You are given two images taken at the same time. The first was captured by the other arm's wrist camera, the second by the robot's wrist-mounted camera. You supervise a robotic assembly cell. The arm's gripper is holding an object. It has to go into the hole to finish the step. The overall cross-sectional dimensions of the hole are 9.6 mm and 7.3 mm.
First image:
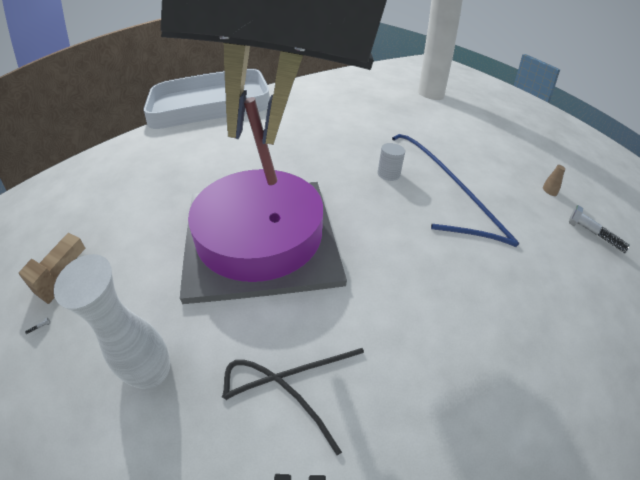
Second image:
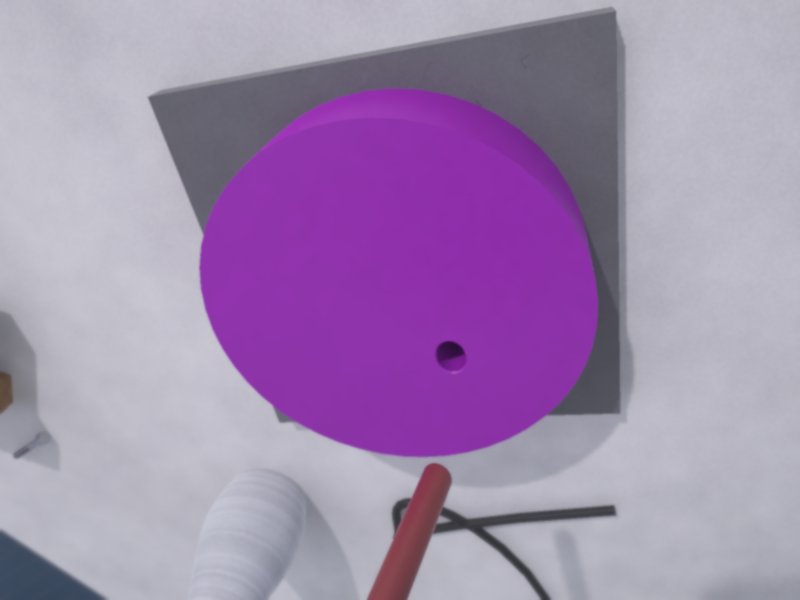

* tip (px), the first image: (272, 181)
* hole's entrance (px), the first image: (274, 217)
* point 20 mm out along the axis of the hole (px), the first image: (273, 194)
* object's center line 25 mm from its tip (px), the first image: (262, 145)
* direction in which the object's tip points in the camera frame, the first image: [0.16, 0.71, 0.69]
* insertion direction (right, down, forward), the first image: [-0.04, 0.70, 0.71]
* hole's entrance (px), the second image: (450, 357)
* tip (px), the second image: (437, 477)
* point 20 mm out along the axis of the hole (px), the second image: (442, 414)
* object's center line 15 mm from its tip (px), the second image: (412, 537)
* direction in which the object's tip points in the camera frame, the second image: [0.35, -0.50, 0.79]
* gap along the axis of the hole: 33.6 mm
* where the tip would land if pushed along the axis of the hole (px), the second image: (452, 372)
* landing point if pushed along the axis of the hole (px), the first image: (275, 222)
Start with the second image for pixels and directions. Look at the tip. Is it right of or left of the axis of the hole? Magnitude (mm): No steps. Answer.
1.1 mm right
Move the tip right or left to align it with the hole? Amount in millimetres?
1.1 mm left
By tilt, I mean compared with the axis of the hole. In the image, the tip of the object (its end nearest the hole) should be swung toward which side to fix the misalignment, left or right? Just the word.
left
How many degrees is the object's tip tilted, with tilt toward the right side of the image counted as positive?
11.0°
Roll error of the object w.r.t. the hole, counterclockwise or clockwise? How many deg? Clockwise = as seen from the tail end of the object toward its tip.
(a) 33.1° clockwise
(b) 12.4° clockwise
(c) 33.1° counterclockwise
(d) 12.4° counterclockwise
b
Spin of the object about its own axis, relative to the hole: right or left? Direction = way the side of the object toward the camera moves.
right
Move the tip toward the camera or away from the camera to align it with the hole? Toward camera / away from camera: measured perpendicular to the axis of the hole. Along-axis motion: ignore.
toward
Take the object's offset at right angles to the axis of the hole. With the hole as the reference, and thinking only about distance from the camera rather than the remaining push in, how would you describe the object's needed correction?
Closer to the camera
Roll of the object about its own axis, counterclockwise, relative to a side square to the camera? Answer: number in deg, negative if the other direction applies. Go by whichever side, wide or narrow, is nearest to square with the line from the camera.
11.8
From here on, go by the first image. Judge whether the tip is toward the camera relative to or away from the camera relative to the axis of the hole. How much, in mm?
4.9 mm toward
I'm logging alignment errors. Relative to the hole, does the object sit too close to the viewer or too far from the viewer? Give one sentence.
It sits too close to the viewer.
